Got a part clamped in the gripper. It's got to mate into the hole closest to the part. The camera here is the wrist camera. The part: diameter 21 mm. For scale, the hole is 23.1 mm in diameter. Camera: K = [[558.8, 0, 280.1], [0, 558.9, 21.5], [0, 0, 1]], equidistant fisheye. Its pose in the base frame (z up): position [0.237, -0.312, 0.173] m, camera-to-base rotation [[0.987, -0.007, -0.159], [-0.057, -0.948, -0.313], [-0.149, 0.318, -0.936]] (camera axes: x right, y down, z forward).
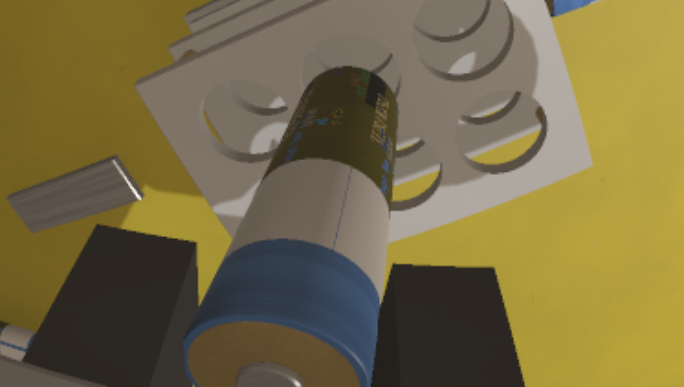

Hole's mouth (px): (349, 81)
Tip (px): (349, 111)
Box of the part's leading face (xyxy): [300, 65, 398, 154]
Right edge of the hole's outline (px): (400, 85)
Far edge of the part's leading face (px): (345, 154)
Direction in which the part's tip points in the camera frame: [0.22, -0.27, 0.94]
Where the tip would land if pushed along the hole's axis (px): (350, 91)
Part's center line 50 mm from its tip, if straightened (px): (332, 280)
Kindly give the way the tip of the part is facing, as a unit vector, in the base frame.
[0.07, -0.05, -1.00]
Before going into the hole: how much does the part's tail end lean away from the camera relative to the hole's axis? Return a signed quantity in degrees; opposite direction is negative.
-2
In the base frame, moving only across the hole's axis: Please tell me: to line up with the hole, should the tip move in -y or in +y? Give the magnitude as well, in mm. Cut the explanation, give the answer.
+y, 3 mm
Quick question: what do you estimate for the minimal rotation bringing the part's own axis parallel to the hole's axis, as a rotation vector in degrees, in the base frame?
[3, 4, 0]
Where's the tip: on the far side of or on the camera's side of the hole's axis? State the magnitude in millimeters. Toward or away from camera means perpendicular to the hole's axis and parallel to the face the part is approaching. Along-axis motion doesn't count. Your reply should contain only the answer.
Far side, 3 mm
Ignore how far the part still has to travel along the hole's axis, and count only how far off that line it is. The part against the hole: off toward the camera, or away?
away
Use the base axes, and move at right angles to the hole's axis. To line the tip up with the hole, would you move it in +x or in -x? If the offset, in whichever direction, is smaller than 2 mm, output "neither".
neither
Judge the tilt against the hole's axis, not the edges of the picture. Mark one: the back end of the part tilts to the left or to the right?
left
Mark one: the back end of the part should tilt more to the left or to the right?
right
